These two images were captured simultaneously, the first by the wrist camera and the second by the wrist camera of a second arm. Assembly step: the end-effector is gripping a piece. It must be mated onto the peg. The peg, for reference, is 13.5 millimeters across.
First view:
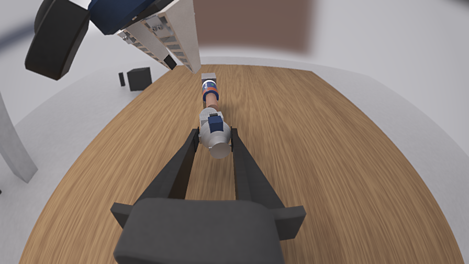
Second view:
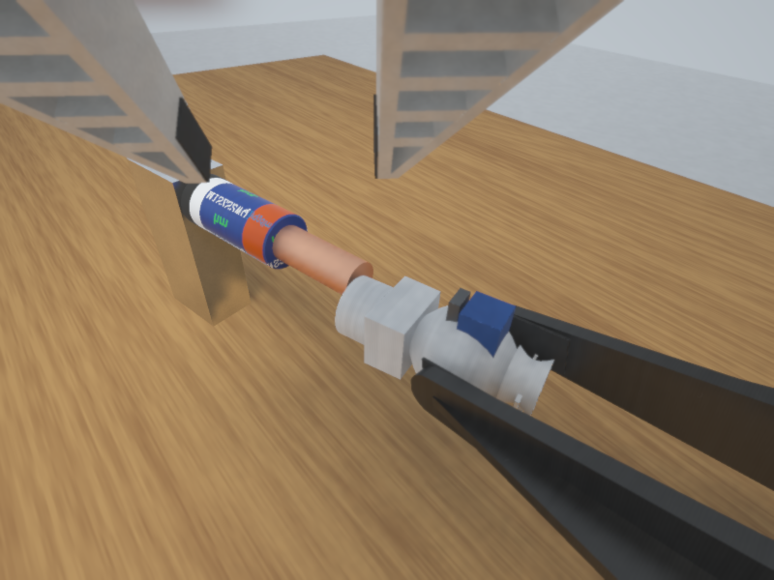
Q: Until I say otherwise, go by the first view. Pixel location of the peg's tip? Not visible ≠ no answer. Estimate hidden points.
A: (212, 109)

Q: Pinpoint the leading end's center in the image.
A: (208, 115)

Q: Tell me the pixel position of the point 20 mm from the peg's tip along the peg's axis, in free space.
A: (214, 118)

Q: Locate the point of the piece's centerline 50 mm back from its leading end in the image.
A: (217, 142)

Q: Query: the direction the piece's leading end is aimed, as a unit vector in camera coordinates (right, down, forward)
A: [-0.28, -0.55, 0.79]

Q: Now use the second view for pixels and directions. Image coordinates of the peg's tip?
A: (360, 281)

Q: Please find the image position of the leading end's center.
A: (353, 304)

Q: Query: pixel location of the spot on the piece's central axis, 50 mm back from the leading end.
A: (499, 370)

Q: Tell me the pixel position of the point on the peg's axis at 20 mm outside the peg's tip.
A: (410, 307)

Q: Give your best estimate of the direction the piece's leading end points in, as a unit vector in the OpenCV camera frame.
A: [-0.85, -0.36, 0.38]

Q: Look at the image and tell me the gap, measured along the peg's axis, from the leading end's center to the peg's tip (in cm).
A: 0.12 cm

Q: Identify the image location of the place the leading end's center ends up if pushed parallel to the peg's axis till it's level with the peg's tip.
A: (350, 303)

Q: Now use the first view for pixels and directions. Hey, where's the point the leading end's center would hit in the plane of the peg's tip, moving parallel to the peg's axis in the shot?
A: (208, 114)

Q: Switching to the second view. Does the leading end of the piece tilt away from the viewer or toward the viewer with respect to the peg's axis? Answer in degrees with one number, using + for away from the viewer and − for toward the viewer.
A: -4

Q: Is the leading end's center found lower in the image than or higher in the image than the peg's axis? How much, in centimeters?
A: Lower, 0.77 cm

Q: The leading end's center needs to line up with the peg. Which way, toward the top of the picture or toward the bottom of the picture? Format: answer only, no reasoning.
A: Up

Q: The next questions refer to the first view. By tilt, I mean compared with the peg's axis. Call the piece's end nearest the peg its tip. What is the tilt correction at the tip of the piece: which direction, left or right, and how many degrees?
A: Right, 6°

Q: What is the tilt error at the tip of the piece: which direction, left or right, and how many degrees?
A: Left, 6°
